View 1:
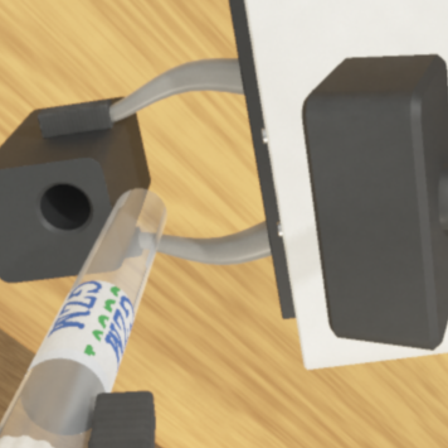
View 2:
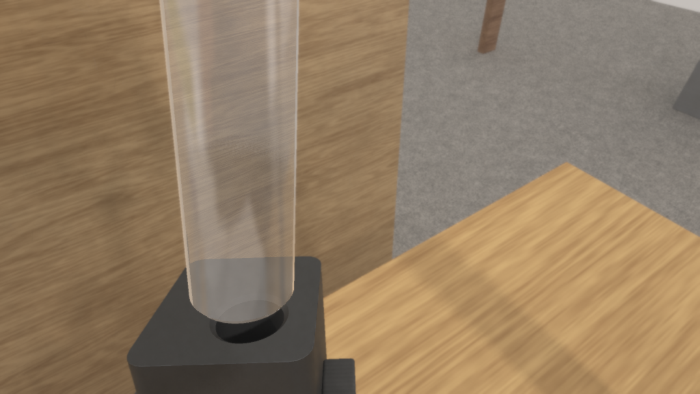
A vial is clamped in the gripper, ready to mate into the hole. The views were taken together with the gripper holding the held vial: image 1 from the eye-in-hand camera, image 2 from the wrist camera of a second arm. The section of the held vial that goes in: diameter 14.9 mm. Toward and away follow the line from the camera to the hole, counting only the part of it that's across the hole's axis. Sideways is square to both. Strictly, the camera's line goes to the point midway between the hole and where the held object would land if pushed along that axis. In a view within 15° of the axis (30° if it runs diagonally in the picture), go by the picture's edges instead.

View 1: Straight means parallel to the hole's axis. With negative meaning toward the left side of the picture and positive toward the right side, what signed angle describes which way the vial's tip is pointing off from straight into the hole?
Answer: +2°
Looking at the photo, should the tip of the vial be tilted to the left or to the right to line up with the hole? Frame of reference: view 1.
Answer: To the left.
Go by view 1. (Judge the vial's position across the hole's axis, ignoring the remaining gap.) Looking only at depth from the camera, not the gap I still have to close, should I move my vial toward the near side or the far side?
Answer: Toward the far side.
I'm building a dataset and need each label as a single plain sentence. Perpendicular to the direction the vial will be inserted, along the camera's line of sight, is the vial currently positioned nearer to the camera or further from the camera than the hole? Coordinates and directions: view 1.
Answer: It is positioned nearer to the camera.
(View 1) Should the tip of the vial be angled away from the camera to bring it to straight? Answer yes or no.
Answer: no
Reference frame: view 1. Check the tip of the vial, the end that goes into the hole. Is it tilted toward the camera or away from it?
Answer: Away from it
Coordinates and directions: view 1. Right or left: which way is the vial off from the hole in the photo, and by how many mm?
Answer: Right, 21.6 mm
